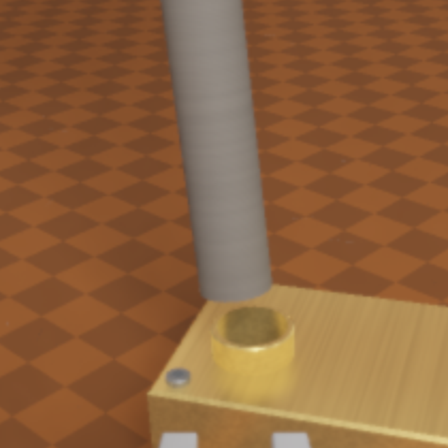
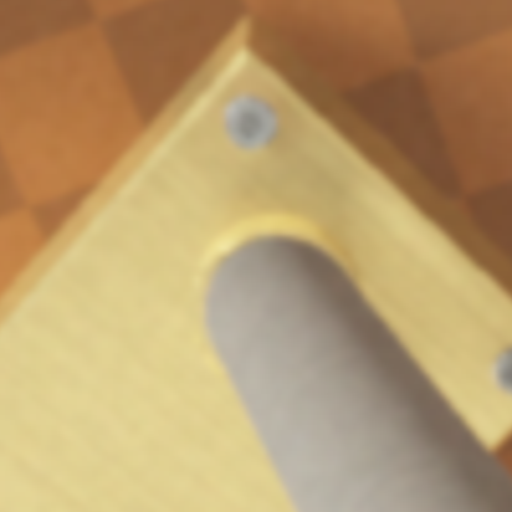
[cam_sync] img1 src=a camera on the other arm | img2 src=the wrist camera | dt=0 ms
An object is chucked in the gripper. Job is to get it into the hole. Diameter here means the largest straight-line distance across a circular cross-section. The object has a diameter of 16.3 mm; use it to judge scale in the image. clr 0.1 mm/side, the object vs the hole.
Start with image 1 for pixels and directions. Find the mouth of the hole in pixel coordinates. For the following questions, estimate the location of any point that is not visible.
x=252, y=325
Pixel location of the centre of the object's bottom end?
x=236, y=288
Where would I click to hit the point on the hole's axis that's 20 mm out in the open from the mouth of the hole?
x=250, y=249
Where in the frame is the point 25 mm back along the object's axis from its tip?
x=223, y=181
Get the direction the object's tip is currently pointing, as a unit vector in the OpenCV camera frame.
[0.11, 0.93, 0.36]
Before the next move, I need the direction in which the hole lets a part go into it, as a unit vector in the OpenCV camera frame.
[0.03, 0.86, 0.50]
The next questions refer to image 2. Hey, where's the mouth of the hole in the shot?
x=279, y=316
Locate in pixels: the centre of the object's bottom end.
x=280, y=312
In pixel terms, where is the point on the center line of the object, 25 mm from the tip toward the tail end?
x=325, y=381
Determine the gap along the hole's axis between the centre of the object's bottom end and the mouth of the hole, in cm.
1.10
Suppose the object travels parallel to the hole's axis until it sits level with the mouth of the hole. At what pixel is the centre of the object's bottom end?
x=281, y=285
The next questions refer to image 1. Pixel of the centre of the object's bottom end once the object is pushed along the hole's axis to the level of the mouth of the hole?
x=237, y=328
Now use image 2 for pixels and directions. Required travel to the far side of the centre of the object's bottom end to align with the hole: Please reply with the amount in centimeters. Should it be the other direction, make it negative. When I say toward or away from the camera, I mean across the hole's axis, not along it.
0.36
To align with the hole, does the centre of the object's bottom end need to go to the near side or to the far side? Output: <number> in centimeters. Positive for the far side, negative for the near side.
0.36
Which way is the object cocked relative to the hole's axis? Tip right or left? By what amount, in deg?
10° left
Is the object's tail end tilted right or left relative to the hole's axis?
Right
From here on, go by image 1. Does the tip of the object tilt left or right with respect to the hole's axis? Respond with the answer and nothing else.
Right
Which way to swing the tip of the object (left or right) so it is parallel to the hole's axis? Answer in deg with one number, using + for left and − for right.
4
